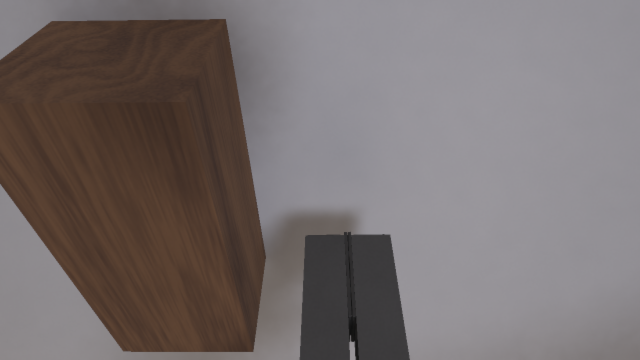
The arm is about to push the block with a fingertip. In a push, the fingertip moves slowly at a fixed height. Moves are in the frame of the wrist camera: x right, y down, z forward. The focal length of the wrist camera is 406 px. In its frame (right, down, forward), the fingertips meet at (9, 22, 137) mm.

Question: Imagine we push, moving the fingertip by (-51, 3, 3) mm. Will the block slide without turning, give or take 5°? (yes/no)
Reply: no

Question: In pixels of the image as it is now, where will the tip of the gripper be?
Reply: (197, 252)

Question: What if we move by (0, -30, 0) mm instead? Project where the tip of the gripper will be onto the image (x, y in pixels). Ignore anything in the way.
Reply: (347, 156)

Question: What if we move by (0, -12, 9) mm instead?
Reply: (346, 209)

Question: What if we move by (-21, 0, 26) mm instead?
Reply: (289, 235)

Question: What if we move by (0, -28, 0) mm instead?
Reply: (347, 161)
